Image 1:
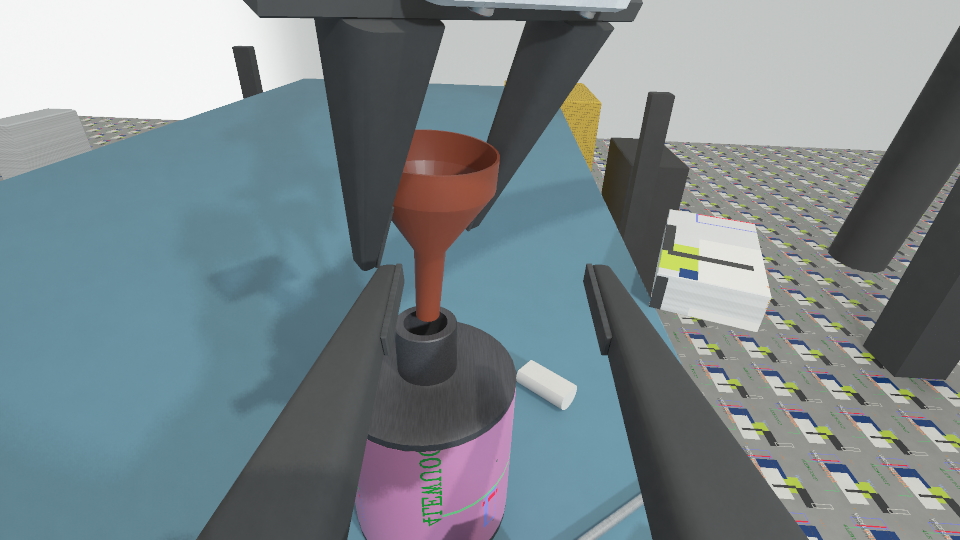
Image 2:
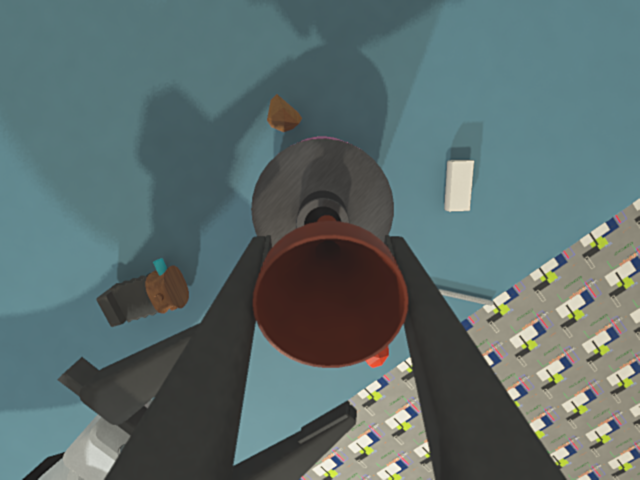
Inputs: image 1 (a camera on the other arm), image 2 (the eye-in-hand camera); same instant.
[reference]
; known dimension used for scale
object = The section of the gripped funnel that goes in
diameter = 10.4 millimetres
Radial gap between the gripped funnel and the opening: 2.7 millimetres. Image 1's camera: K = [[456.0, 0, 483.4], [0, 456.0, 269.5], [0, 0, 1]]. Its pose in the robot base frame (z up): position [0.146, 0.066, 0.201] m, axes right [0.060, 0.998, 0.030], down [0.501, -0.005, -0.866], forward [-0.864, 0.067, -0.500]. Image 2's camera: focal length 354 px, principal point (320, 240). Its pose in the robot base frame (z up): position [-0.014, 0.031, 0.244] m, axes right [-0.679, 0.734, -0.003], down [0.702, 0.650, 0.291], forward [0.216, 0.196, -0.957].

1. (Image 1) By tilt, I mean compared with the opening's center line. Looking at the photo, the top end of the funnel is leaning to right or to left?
right
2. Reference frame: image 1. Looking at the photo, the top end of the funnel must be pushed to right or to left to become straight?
left
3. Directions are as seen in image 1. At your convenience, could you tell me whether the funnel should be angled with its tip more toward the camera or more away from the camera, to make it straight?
Toward
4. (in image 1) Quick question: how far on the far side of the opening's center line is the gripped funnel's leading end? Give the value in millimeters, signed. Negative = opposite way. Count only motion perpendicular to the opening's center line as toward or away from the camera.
1.5
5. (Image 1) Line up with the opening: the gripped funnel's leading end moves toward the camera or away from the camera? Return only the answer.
Toward
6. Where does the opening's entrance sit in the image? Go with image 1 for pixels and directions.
(425, 321)
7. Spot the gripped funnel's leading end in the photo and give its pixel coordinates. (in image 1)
(427, 314)
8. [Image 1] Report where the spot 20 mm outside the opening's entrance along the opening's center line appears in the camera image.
(423, 274)
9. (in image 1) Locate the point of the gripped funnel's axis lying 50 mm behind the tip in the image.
(432, 185)
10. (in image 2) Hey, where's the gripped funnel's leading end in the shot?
(326, 225)
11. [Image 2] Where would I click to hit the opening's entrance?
(322, 225)
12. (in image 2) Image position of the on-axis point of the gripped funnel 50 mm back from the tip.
(329, 285)
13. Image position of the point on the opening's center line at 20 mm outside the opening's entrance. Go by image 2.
(323, 239)
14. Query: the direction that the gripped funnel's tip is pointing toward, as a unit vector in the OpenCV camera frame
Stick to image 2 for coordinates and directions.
[0.00, -0.38, 0.93]
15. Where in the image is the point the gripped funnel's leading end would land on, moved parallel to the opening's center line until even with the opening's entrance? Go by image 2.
(326, 223)
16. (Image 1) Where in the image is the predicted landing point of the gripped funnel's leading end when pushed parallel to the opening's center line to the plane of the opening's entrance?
(427, 319)
